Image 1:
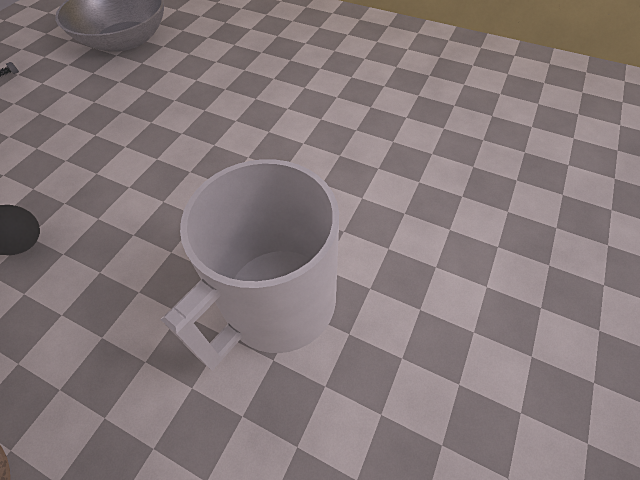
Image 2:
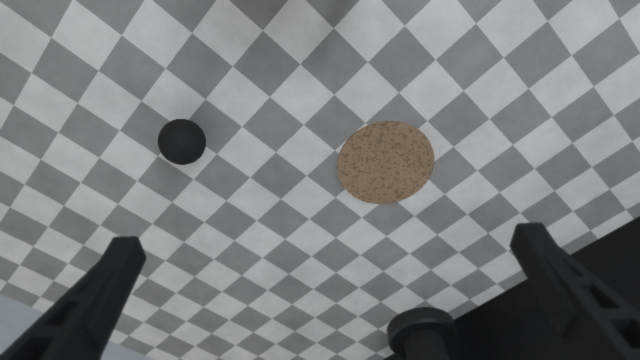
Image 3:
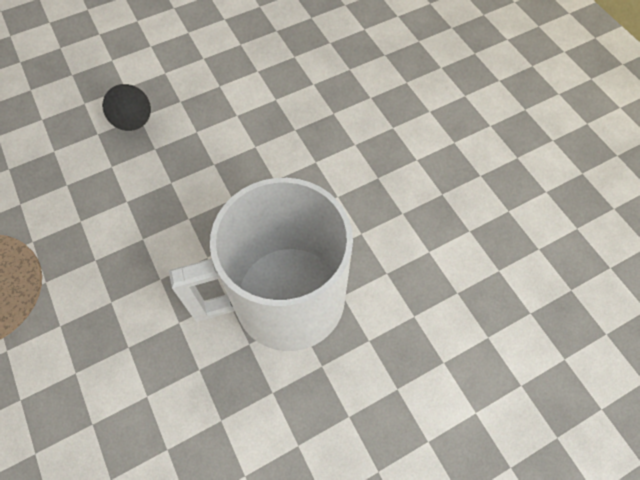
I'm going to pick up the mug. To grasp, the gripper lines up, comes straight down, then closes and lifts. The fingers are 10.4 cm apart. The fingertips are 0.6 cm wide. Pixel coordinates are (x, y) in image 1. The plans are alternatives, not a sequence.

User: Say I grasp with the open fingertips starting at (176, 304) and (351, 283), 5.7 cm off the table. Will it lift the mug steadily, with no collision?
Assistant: Yes

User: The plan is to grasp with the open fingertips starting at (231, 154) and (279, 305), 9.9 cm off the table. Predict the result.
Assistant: It's held firmly, and lifts cleanly.

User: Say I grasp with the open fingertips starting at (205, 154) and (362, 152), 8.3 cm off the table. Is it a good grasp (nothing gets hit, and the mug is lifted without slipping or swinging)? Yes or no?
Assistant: No

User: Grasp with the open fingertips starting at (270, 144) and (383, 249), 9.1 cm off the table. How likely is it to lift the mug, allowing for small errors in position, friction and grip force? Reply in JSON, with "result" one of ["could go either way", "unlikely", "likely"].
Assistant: {"result": "unlikely"}

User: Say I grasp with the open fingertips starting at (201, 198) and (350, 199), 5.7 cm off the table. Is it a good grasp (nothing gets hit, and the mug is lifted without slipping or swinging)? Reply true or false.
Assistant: false

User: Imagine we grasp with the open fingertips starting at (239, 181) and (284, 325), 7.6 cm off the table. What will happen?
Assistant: It's held firmly, and lifts cleanly.

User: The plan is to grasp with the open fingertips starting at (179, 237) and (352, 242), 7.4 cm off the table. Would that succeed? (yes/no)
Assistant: yes

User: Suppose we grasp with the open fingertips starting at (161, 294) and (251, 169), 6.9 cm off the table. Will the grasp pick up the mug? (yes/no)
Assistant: no

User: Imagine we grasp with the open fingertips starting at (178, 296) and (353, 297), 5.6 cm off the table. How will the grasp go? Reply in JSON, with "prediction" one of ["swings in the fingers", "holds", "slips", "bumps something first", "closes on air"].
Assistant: {"prediction": "holds"}

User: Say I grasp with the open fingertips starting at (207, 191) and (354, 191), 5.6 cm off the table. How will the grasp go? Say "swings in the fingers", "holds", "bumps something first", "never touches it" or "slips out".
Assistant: never touches it
